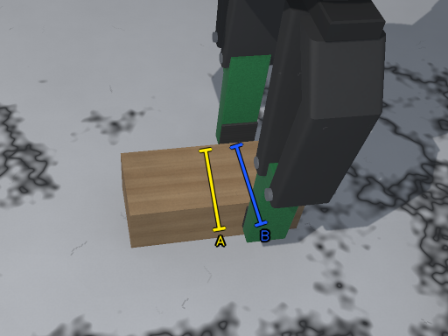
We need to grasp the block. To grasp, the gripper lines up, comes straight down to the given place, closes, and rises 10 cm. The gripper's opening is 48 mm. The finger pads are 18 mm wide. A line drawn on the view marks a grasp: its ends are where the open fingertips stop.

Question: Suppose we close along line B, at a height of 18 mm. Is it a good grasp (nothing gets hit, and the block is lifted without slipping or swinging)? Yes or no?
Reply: Yes
